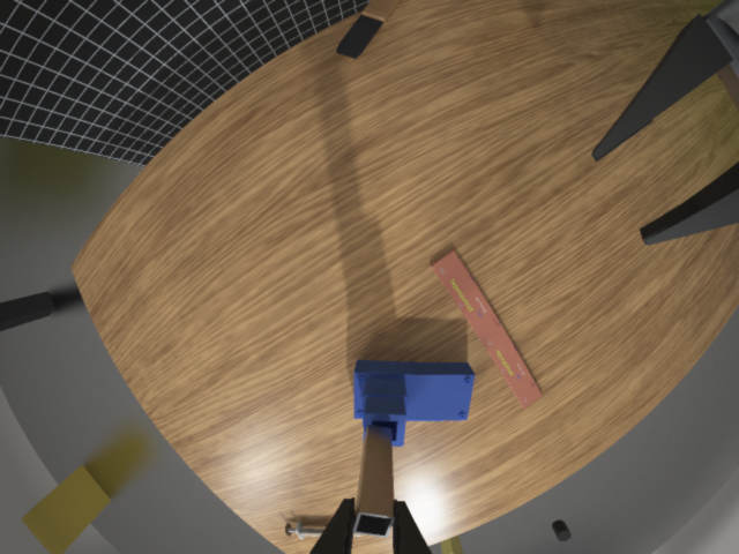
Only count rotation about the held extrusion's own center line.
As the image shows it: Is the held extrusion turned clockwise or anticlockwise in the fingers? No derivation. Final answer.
Clockwise

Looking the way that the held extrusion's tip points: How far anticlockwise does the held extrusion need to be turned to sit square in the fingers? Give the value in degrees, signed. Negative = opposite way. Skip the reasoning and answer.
10.0

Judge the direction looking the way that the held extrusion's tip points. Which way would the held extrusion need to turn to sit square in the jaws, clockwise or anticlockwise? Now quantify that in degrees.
Anticlockwise, 10.0°
